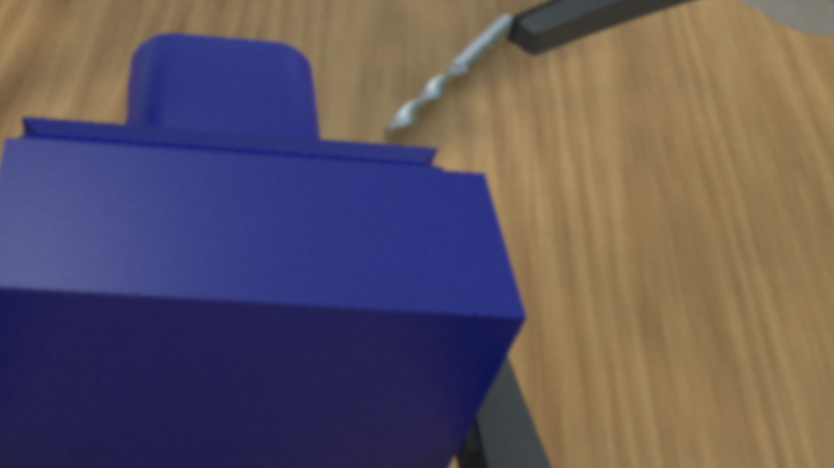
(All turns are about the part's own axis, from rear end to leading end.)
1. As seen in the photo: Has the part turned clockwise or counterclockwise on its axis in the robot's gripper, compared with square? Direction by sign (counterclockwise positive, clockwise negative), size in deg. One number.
-7
